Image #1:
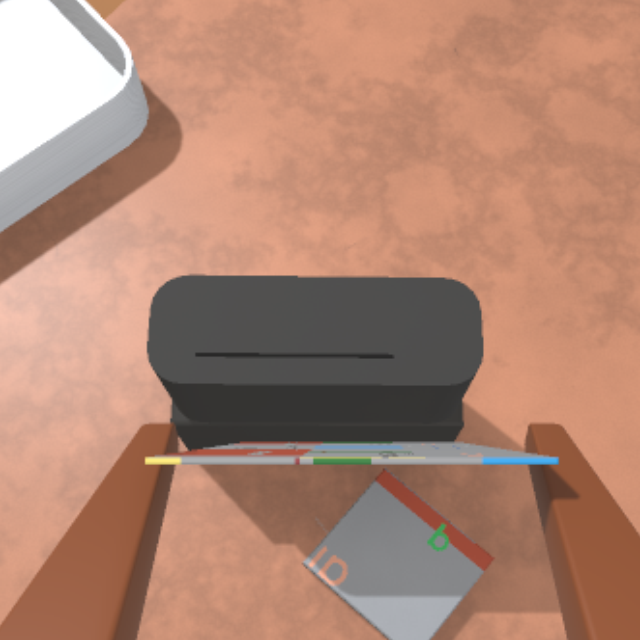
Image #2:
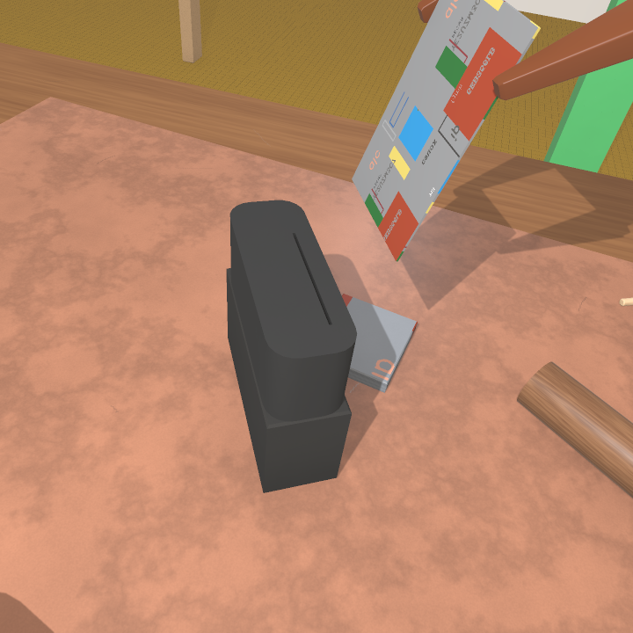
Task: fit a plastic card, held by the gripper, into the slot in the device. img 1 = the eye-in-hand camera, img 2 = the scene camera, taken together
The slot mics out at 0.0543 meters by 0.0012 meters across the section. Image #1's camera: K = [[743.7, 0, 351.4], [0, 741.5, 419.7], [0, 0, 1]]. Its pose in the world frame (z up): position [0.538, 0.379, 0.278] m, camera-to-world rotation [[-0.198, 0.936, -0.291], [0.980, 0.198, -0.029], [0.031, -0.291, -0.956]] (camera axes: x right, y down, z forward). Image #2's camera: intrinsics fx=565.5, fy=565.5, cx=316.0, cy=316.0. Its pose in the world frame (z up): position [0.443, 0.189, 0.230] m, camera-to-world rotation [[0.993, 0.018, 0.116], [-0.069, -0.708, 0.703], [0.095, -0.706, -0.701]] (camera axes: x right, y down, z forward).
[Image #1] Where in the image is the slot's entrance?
(294, 355)
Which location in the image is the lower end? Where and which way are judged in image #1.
(351, 444)
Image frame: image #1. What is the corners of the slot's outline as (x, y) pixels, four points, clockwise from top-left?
(199, 352), (389, 354), (389, 358), (199, 356)
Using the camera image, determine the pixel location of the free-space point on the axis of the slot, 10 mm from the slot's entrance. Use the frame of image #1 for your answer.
(293, 341)
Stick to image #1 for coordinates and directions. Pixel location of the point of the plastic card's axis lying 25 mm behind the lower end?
(351, 447)
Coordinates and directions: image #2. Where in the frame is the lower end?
(372, 217)
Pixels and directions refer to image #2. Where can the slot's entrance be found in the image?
(310, 275)
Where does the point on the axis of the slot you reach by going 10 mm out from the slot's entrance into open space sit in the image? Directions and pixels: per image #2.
(313, 254)
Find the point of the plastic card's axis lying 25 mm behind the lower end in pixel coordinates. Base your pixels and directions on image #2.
(401, 164)
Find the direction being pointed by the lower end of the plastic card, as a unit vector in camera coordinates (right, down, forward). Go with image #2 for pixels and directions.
[-0.37, 0.69, 0.62]
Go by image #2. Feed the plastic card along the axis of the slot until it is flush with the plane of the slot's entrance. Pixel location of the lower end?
(367, 244)
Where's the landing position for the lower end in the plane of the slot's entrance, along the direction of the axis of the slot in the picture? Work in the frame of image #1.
(350, 457)
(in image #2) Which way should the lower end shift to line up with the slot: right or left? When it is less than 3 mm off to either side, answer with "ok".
Left
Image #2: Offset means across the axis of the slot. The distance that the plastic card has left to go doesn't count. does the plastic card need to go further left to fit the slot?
yes
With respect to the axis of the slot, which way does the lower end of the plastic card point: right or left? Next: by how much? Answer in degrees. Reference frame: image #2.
15.9° left
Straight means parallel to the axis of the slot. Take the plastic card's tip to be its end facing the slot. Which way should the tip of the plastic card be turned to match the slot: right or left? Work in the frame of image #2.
Right
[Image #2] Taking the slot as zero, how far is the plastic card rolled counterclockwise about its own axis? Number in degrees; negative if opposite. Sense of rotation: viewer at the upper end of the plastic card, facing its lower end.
0.0
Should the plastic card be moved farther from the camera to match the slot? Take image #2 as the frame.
No
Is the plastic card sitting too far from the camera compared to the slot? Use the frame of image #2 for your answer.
Yes
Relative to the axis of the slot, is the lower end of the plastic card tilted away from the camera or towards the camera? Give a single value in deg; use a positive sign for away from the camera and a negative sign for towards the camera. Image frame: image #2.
-5.0
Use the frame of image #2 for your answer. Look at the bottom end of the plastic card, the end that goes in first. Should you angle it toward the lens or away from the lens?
away
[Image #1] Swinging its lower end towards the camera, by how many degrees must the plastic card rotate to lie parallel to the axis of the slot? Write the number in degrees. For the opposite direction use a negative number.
16.4
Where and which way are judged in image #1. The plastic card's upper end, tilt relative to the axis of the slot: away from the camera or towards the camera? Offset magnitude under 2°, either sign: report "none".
Towards
